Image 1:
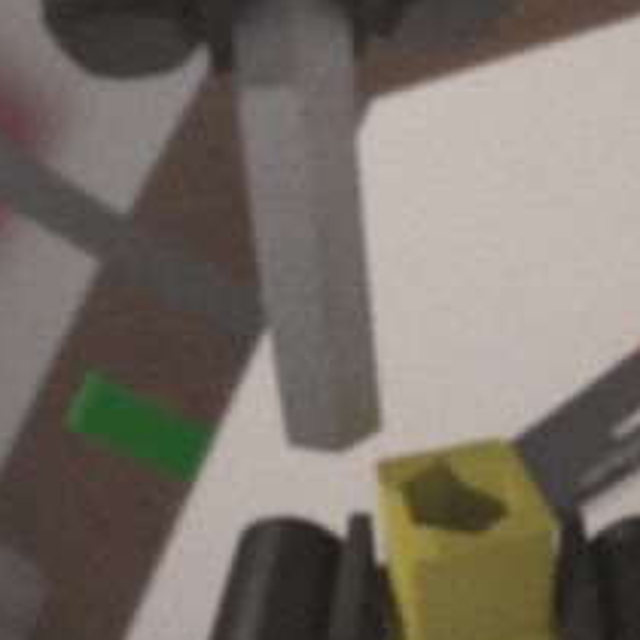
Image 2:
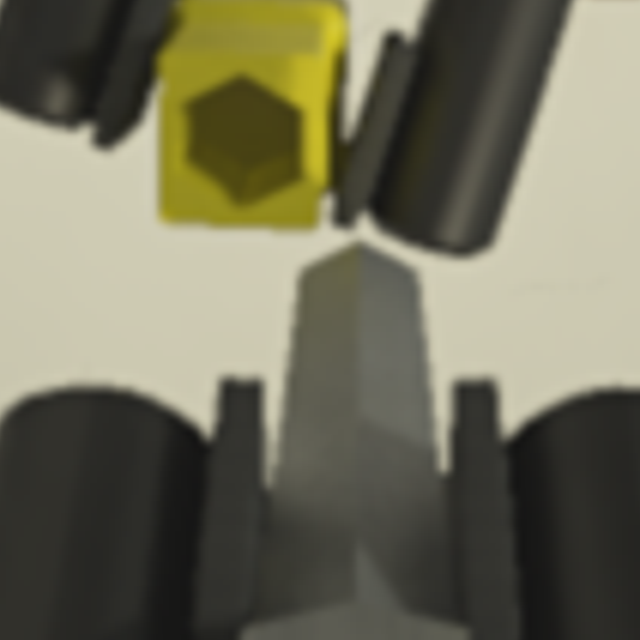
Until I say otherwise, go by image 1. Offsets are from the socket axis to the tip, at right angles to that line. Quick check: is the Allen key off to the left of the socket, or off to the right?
It's off to the left.
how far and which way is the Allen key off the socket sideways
9.8 mm left
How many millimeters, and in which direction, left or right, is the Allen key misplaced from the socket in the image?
9.8 mm, left
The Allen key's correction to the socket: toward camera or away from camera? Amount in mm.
Toward camera, 9.6 mm.
